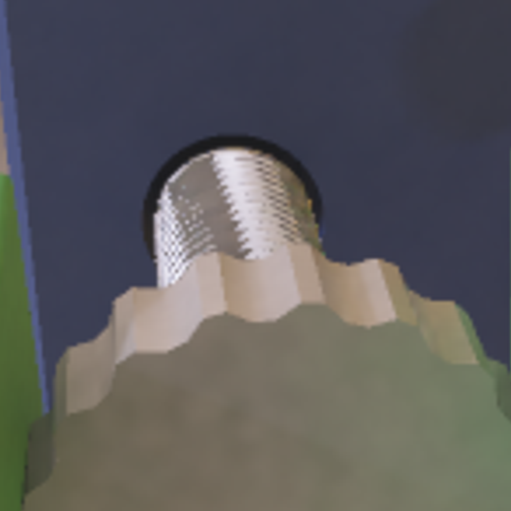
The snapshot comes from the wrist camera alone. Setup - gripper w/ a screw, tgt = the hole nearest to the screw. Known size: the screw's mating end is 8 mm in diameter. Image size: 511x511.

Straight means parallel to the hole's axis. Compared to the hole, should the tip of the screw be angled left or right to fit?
Right.
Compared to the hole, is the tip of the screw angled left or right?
Left.
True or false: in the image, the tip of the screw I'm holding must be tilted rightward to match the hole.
True
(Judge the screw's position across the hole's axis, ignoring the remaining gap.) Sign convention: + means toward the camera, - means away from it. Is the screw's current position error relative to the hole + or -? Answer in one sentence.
The error is +.
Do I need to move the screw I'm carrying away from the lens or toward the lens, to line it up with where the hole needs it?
I need to move it away from the lens.
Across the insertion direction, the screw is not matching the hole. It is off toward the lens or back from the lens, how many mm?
Toward the lens, 0.9 mm.
